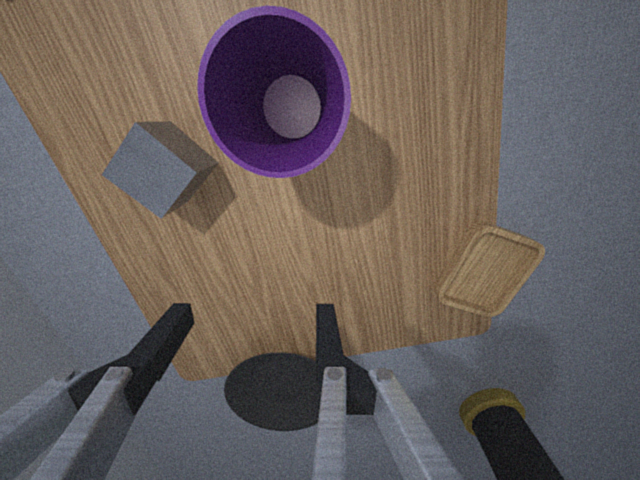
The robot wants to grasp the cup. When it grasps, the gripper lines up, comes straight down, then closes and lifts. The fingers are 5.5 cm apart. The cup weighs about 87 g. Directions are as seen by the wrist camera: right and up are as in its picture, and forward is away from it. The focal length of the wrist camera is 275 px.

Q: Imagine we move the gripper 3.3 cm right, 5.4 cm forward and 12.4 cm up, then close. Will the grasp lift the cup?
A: Yes
